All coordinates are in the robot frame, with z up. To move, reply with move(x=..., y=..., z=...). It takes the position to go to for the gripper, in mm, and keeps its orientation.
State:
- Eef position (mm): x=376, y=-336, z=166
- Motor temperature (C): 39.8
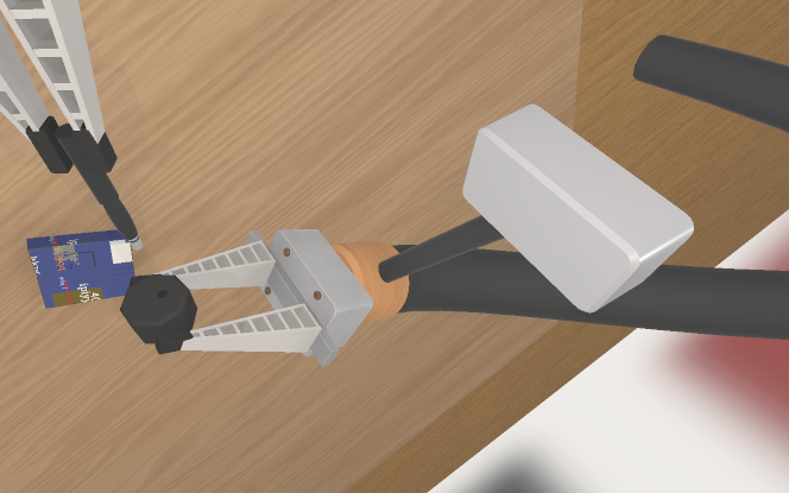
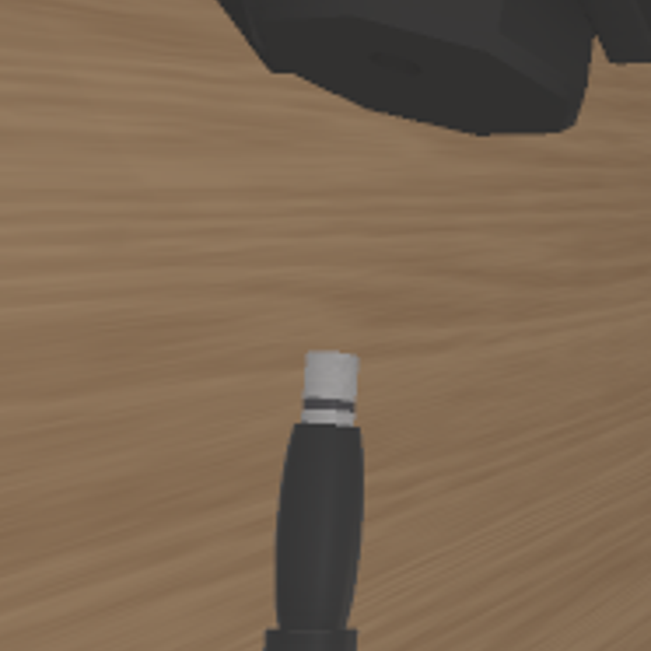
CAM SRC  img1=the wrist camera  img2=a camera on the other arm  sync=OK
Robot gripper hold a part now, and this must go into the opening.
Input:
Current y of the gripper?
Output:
-336 mm
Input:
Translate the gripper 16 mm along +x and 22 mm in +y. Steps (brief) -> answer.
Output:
Now at x=376, y=-336, z=166
Move by x=16, y=22, z=0
x: 376 + 16 = 392
y: -336 + 22 = -314
z: 166 + 0 = 166
So: move(x=392, y=-314, z=166)
